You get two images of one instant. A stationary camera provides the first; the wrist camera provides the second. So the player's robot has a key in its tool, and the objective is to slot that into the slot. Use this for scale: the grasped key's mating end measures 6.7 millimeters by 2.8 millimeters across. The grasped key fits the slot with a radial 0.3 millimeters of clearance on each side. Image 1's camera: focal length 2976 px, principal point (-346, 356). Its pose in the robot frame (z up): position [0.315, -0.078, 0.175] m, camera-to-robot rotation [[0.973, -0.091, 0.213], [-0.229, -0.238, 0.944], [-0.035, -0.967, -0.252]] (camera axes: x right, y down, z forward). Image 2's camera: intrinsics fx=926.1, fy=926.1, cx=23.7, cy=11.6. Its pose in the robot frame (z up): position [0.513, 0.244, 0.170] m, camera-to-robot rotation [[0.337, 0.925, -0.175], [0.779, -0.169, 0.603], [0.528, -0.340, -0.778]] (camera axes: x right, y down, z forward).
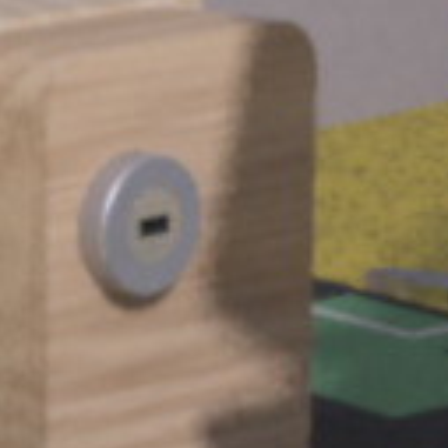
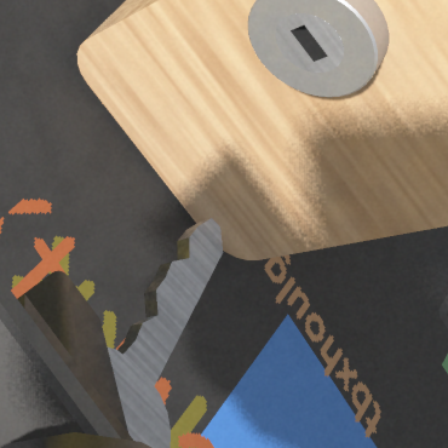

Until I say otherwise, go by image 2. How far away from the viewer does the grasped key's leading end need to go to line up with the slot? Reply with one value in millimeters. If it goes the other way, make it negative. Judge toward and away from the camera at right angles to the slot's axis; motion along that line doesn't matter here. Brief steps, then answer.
Image 2: tip at (210, 224), slot at (309, 43)
Image 1: tip at (368, 278), slot at (153, 226)
Let g be the gap along the axis, d the offset away from image 2's camera, and s the offset to the right in image 2
s ≈ 3.9 mm
In image 2 it looks 31.4 mm out along the axis: 0.66 g + 0.75 d - 0.01 s = 31.4
In image 1 it looks 1.3 mm across the axis (down is positive): 0.73 d - 0.68 s = 1.3
Solving: g = 41.5 mm, d = 5.4 mm
So: -5.4
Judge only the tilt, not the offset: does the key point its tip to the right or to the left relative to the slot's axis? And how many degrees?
Left, 5°
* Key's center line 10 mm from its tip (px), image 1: (421, 286)
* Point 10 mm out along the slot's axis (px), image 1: (197, 235)
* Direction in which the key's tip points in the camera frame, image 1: [-0.66, -0.14, 0.74]
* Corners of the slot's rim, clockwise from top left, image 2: (290, 30), (304, 24), (328, 56), (313, 61)
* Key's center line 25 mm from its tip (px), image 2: (139, 355)
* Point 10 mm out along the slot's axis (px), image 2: (286, 74)
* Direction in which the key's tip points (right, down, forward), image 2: [0.52, -0.57, 0.64]
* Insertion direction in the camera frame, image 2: [0.59, -0.52, 0.62]
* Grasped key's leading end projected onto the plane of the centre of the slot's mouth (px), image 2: (314, 73)
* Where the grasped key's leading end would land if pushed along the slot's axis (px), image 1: (178, 238)
